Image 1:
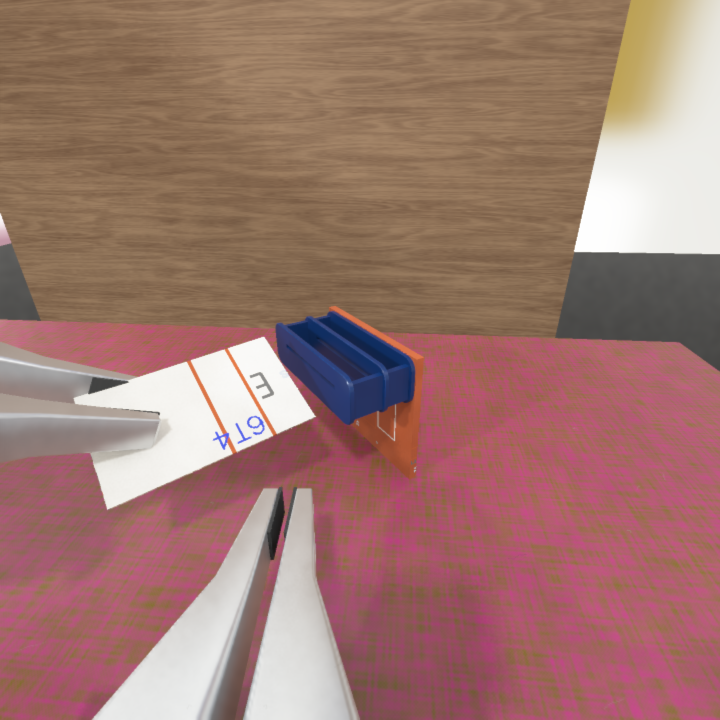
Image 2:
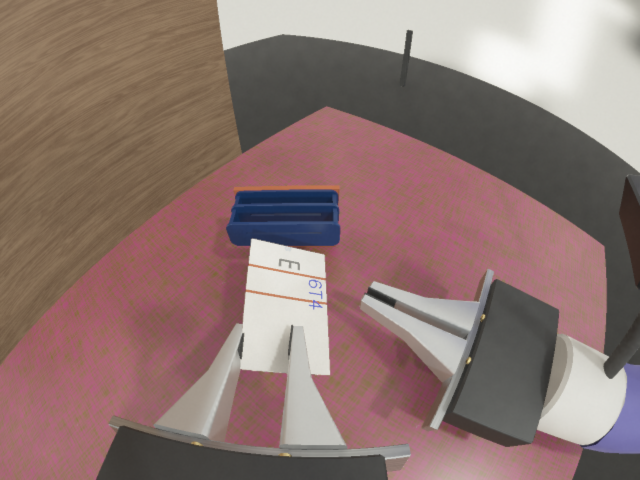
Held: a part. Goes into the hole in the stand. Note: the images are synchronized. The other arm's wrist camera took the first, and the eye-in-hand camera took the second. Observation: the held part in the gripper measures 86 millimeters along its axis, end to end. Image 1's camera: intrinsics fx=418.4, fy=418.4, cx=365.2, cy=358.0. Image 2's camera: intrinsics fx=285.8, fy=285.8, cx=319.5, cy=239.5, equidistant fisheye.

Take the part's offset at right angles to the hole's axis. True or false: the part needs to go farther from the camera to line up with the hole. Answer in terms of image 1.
True
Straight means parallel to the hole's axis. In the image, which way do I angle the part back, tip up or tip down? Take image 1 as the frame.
Tip down
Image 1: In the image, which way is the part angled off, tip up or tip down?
Tip up
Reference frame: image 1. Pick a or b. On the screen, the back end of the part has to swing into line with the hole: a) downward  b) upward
b
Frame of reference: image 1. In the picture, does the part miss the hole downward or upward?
It misses downward in the picture.
